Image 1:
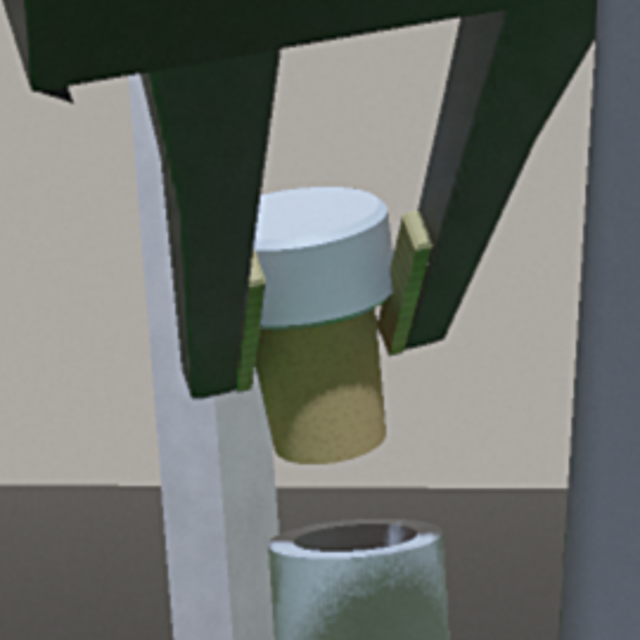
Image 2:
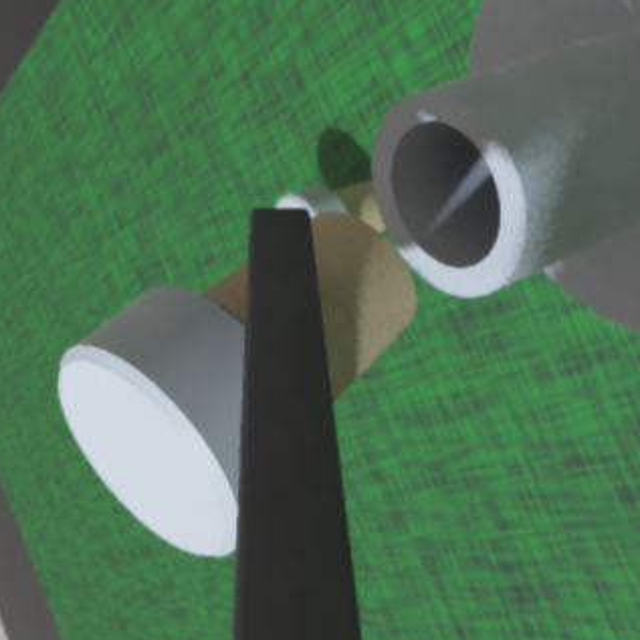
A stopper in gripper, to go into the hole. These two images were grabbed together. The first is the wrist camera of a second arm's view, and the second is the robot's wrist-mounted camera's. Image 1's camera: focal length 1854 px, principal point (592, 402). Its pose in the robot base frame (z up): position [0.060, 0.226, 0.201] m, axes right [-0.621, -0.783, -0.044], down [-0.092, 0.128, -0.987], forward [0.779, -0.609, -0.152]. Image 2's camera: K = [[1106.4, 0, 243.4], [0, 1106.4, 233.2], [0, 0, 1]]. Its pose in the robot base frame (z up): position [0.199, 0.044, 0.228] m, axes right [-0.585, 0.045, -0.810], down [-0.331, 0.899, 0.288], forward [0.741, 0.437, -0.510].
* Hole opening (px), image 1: (355, 537)
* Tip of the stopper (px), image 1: (330, 440)
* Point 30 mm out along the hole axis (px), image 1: (341, 324)
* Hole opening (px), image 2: (443, 195)
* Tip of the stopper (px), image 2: (357, 272)
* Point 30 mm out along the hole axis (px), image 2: (228, 276)
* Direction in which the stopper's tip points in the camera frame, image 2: [0.67, -0.51, 0.54]
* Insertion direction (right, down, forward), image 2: [0.81, -0.29, 0.51]
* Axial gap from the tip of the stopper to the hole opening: 14.6 mm
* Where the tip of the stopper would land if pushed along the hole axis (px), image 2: (454, 233)
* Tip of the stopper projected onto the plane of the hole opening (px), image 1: (337, 544)
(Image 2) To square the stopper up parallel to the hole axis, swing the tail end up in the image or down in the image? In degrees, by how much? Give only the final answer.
Up, 15°
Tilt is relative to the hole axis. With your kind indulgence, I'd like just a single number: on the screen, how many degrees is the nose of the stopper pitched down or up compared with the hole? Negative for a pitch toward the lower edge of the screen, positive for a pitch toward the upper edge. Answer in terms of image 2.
+15°
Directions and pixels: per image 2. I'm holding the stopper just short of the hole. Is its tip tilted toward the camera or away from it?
Away from the camera.
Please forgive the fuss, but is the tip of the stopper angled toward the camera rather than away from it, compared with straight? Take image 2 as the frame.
No
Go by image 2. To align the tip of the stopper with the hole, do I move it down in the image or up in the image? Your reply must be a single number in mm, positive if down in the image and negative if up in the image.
-4.5
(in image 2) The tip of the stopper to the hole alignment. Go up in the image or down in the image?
Up
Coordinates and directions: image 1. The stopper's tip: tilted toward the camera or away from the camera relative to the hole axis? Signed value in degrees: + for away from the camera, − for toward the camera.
14
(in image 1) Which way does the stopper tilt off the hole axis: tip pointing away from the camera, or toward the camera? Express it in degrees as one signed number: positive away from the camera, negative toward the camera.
14
